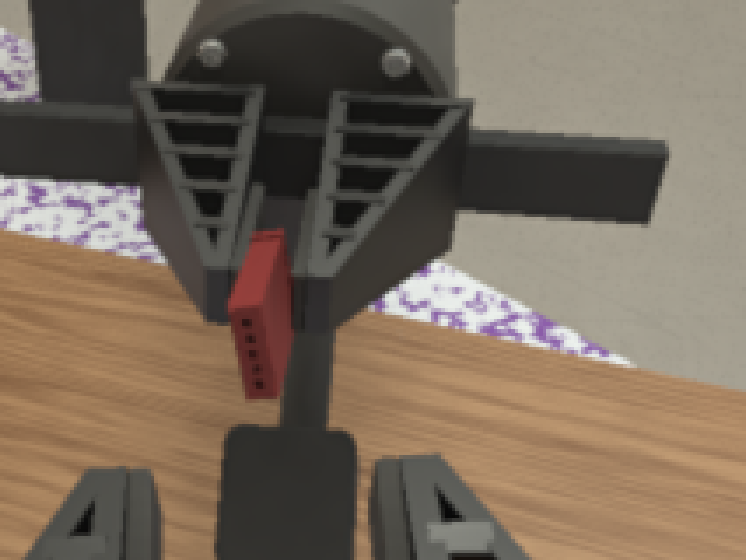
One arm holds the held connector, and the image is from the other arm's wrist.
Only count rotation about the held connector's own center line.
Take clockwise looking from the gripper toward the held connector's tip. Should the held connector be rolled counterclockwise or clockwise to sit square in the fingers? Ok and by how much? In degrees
Counterclockwise, 12°
